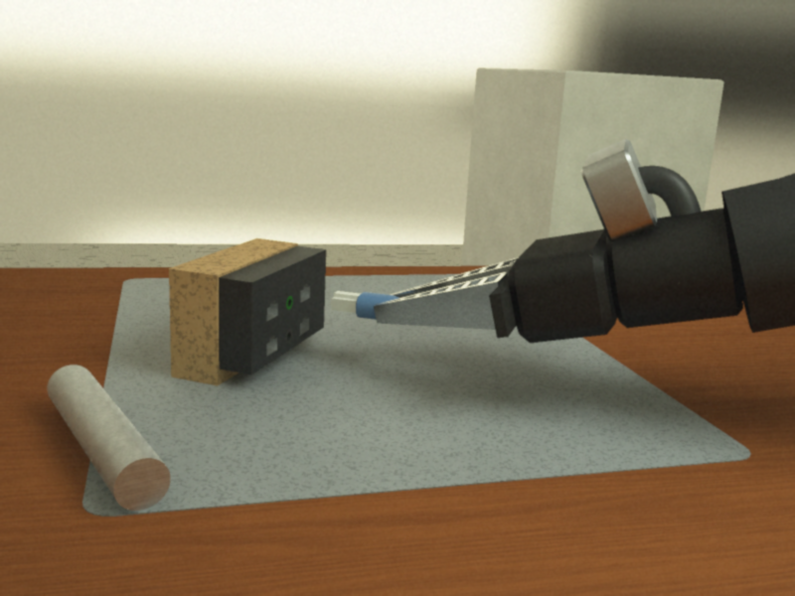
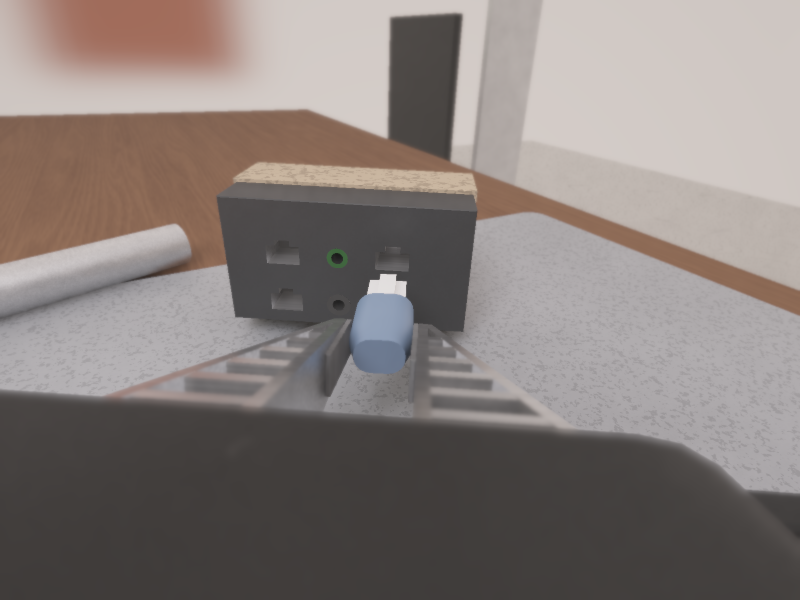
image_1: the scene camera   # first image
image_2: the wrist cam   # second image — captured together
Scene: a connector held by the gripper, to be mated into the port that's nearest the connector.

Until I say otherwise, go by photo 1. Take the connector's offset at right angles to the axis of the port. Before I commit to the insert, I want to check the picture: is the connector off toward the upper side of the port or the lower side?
It's off toward the lower side in the picture.
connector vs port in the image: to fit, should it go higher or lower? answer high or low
high
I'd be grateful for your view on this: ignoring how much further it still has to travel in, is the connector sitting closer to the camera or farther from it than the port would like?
farther
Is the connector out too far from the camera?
Yes
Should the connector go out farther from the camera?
No
